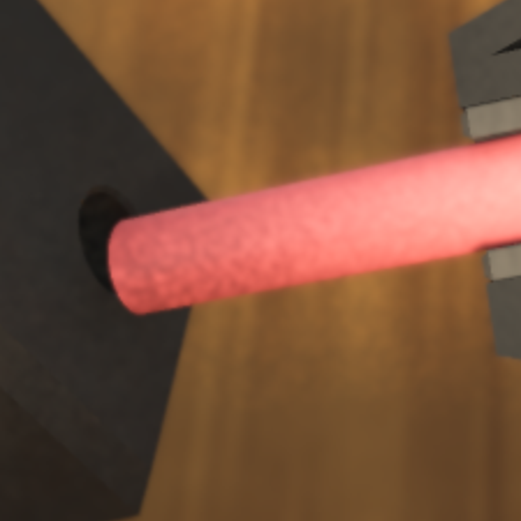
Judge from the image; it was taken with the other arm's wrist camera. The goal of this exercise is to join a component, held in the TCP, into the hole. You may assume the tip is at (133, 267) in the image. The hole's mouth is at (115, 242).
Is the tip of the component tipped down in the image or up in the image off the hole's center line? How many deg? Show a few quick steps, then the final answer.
Tip at (133, 267)
20 mm back along its center line: (434, 206)
If it were straight, that would be at (416, 172)
The difference has a component of 38.3 px down in the image
At about 17.83 px/mm, that's 38.3 / 17.83 = 2.1 mm
Its tail end leans asin(2.1 / 20) = 6° that way, so its tip points up in the image
Answer: 6° up
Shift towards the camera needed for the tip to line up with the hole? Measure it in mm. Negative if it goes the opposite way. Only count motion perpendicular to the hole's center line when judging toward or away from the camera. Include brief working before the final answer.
Tip at (133, 267), hole at (115, 242)
Gap along the axis ≈ 3.1 mm
Pushed straight in, it lands at (95, 280)
Its miss has a component of 31.1 px closer to the camera
Scale that way ≈ 8.7 px/mm
Offset = 31.1 / 8.7 = 3.6 mm
Answer: -3.6
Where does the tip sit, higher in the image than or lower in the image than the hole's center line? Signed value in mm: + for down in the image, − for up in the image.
+1.9
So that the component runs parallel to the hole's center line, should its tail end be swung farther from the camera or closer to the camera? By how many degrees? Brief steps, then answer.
If it were straight, the component would be seen about 56° from end-on
It's seen about 60° from end-on
Its tail end leans 60 - 56 = 4° farther from the camera, so its tip points closer to the camera
Answer: 4° closer
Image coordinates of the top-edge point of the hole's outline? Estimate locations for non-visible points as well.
(98, 191)
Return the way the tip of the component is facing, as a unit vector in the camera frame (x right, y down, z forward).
[-0.83, 0.09, 0.55]
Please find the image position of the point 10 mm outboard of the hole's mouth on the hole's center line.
(241, 198)
